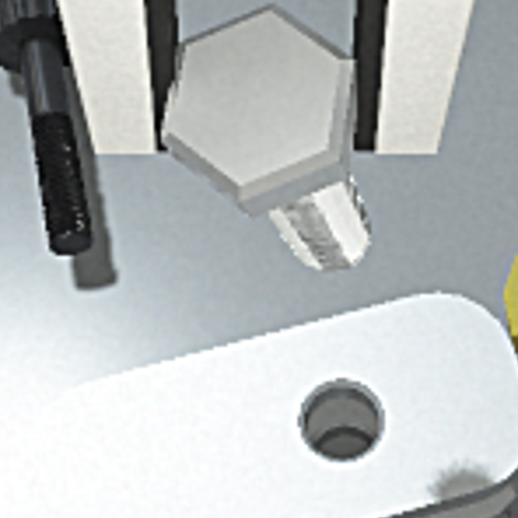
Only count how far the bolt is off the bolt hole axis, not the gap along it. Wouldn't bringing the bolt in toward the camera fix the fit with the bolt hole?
Yes
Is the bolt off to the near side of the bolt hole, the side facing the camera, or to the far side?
far
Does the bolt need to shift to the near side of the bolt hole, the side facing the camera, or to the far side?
near
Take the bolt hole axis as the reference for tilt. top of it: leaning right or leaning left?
left
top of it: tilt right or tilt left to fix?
right
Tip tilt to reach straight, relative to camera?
14° toward the camera.
